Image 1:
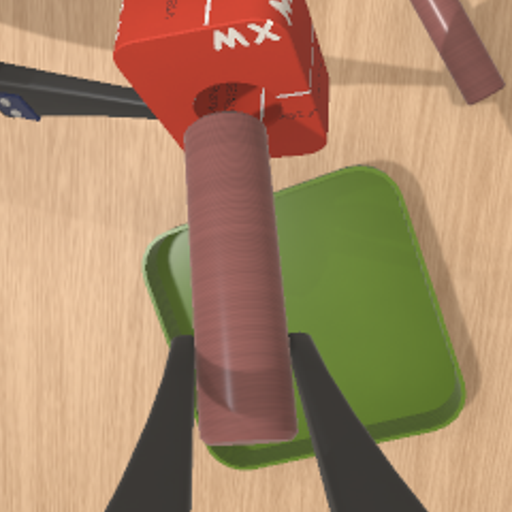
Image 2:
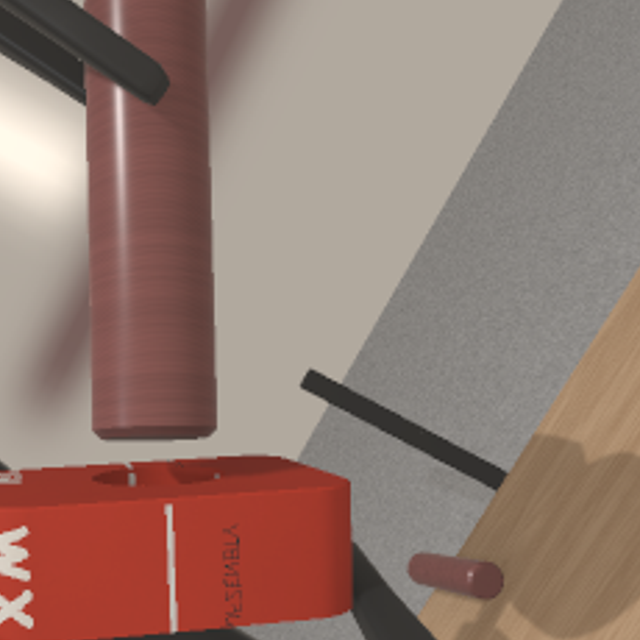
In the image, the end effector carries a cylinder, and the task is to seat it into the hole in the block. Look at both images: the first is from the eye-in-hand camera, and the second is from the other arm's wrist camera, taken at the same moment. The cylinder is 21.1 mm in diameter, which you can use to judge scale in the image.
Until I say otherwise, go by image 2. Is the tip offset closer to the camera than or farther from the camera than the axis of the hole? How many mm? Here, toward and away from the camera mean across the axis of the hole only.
2.6 mm closer
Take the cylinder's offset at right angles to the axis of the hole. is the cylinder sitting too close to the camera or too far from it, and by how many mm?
too close to the camera, 2.6 mm
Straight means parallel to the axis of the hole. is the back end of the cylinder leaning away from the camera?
yes
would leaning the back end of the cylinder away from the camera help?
no
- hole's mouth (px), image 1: (237, 109)
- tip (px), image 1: (224, 131)
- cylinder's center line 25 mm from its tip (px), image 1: (231, 221)
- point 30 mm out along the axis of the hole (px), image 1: (227, 215)
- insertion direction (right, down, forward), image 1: [0.10, -0.94, 0.33]
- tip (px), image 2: (154, 438)
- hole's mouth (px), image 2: (158, 475)
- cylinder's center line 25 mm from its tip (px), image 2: (151, 291)
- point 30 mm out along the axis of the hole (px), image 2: (151, 299)
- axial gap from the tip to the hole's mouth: 6.7 mm
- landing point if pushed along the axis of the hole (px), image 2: (156, 477)
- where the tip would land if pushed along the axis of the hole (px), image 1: (227, 108)
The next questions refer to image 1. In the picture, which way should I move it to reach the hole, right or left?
right
